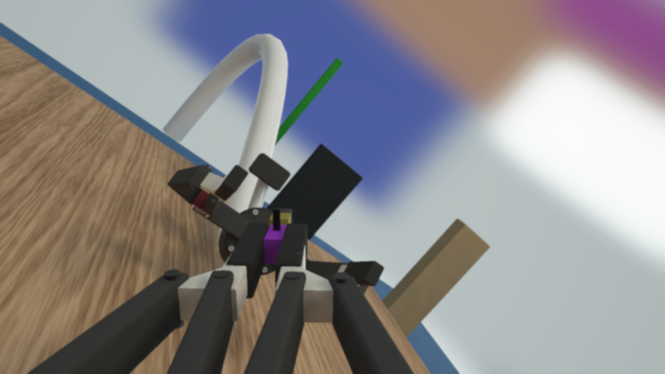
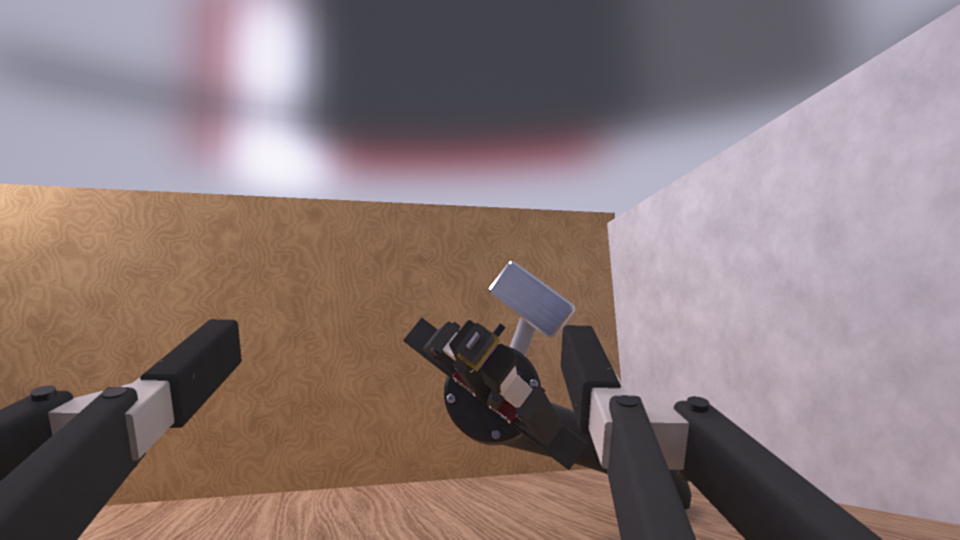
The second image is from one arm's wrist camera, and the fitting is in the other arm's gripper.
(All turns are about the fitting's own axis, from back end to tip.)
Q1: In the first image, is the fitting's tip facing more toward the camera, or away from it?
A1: away
